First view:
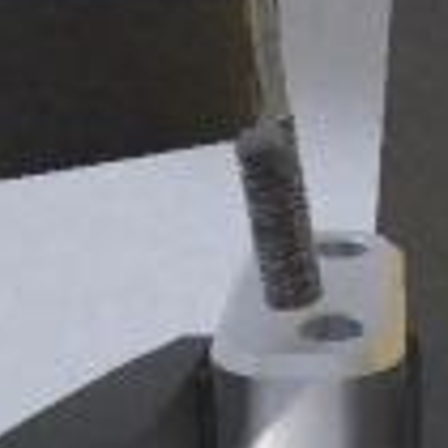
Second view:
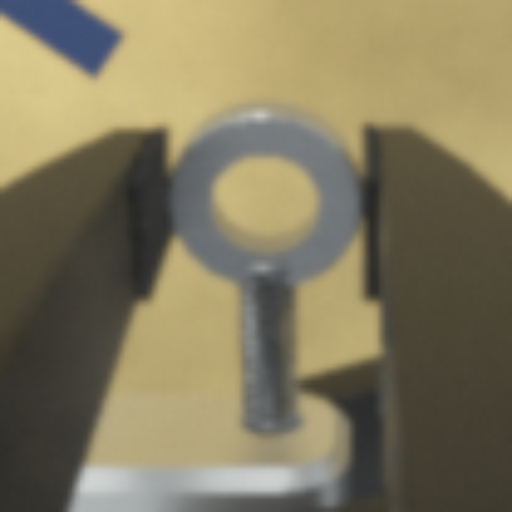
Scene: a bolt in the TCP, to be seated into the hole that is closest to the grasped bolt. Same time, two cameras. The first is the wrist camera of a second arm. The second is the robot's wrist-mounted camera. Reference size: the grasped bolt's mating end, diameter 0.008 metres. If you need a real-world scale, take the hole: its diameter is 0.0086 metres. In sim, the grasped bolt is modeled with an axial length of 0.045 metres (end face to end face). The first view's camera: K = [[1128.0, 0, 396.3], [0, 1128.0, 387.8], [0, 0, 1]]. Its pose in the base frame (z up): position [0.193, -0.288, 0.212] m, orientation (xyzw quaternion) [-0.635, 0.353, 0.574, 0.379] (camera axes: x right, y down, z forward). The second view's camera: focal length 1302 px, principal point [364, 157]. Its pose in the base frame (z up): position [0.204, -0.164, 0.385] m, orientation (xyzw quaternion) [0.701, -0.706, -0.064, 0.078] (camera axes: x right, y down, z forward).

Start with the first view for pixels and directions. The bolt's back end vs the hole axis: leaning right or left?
Left

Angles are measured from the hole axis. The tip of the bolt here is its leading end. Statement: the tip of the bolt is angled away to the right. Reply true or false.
true

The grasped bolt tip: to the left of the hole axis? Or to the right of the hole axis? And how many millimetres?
Left, 5 mm

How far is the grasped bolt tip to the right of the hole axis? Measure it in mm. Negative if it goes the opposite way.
-5
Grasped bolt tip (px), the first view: [294, 300]
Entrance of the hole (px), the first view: [330, 325]
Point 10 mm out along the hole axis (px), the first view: [328, 252]
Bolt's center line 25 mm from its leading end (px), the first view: [259, 107]
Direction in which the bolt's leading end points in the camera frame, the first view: [0.13, 0.87, 0.47]
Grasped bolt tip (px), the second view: [270, 411]
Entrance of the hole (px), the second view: [272, 418]
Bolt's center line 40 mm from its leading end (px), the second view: [265, 141]
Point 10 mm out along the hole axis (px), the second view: [270, 353]
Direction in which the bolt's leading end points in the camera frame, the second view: [-0.01, 0.91, 0.41]
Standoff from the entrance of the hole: 4 mm
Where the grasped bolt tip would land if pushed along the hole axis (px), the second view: [271, 434]
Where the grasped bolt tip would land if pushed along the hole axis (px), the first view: [296, 325]
